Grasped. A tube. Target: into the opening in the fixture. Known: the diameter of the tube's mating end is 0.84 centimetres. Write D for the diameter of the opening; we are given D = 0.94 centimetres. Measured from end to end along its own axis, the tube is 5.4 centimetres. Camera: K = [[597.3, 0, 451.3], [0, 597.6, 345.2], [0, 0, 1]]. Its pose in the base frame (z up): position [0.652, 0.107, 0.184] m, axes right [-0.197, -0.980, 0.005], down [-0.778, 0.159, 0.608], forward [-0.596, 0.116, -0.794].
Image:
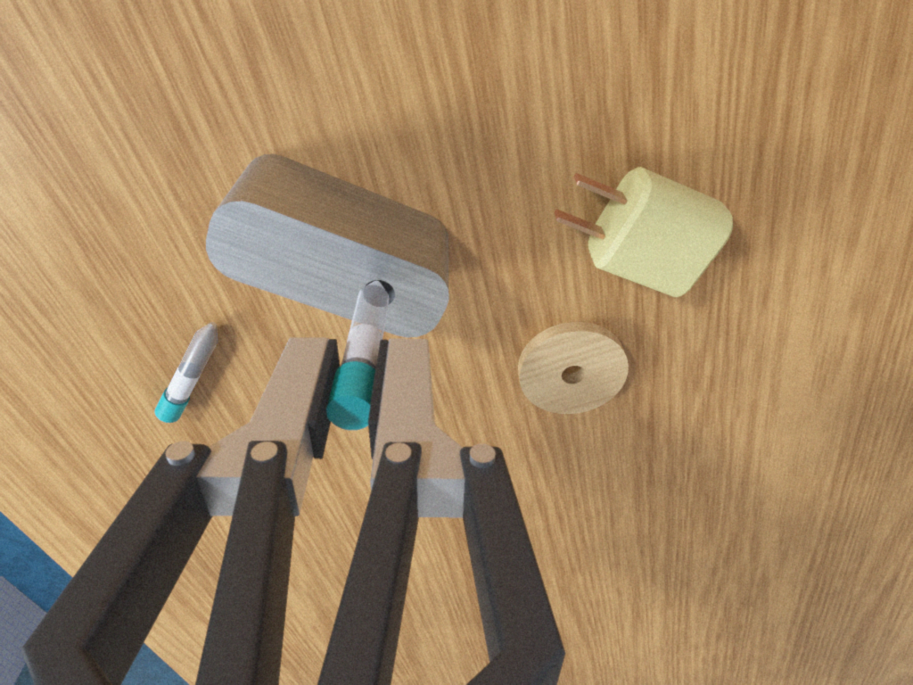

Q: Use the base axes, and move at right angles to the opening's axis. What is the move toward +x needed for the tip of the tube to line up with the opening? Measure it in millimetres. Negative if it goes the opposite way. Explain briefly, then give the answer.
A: Move to the right ≈ 1.2 mm, along [-0.41, -0.91, 0.00]
Move further from the camera ≈ 4.7 mm, along [-0.91, 0.41, 0.00]
x: 1.2 × -0.41 + 4.7 × -0.91 = -4.8 mm
Answer: -4.8
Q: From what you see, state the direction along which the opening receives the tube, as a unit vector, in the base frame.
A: [0.00, 0.00, -1.00]
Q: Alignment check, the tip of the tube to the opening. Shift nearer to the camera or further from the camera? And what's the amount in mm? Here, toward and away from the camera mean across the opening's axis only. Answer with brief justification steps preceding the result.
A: Tip at (376, 283), opening at (379, 293)
Gap along the axis ≈ 2.4 mm
Pushed straight in, it lands at (377, 279)
Its miss has a component of 13.7 px nearer to the camera
Scale that way ≈ 2.91 px/mm
Offset = 13.7 / 2.91 = 4.7 mm
Answer: 4.7 mm further
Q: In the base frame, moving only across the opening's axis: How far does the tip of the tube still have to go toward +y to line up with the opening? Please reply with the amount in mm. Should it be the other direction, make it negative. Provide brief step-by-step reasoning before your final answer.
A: Move to the right ≈ 1.2 mm, along [-0.41, -0.91, 0.00]
Move further from the camera ≈ 4.7 mm, along [-0.91, 0.41, 0.00]
y: 1.2 × -0.91 + 4.7 × 0.41 = 0.8 mm
Answer: 0.8
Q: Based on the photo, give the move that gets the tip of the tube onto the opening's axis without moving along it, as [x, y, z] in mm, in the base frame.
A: [-4.8, 0.9, 0.0]
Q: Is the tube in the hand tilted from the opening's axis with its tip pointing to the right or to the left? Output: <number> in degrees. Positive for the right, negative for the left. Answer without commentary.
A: 1
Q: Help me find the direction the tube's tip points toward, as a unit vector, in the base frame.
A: [-0.01, -0.01, -1.00]
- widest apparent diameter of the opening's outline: 32 px
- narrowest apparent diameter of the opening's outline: 27 px
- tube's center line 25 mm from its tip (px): (366, 334)
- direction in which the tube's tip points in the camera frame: [0.00, -0.60, 0.80]
